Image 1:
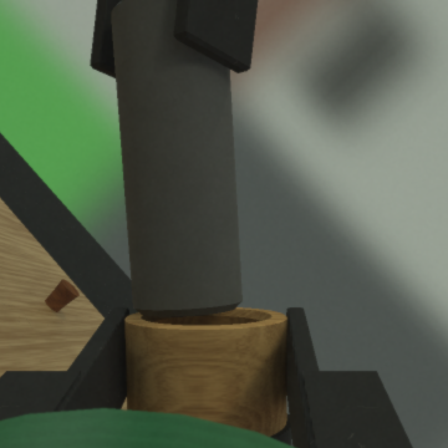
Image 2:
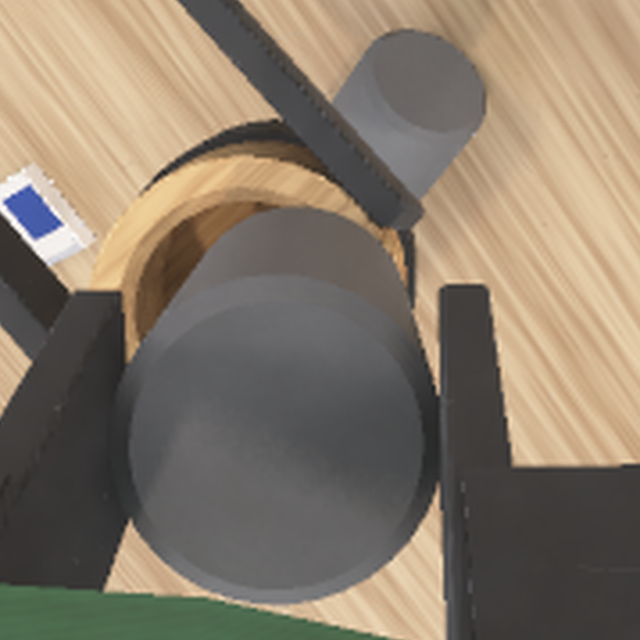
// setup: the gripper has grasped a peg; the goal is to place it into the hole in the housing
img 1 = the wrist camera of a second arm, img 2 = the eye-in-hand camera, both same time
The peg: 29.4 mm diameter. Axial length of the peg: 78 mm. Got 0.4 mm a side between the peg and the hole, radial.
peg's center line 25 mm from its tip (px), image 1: [182, 217]
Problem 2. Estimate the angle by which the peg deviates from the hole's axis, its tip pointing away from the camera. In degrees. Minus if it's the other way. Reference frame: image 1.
-1
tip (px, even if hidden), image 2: [298, 316]
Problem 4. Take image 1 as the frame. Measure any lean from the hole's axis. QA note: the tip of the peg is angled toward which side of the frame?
Right
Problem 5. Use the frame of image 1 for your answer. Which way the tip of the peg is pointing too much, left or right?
It points too much to the right.
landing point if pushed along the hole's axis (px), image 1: [188, 313]
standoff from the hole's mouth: 0.8 mm
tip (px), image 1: [188, 310]
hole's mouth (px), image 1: [207, 315]
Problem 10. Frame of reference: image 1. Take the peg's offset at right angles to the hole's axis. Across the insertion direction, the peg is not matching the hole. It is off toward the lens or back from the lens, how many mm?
Back from the lens, 5.1 mm.
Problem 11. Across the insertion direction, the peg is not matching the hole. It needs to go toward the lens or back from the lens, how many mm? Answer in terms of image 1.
Toward the lens, 5.1 mm.
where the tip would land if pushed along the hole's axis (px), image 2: [299, 315]
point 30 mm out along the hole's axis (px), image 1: [205, 200]
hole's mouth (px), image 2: [246, 316]
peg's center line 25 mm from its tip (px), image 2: [293, 347]
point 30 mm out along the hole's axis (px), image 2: [220, 362]
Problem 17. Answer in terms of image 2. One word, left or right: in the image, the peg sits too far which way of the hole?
right
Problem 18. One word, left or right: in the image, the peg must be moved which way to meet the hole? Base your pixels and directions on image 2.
left
